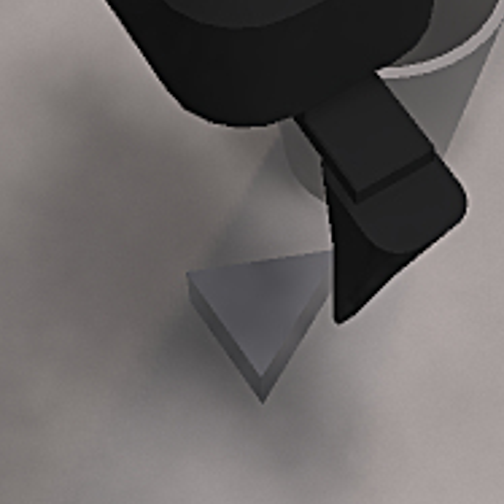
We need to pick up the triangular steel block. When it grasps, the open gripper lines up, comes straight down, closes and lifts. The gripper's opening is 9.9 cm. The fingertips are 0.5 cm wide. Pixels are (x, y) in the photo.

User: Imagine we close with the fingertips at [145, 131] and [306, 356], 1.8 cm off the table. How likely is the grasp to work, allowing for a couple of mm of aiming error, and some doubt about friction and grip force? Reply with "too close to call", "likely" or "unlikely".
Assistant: too close to call
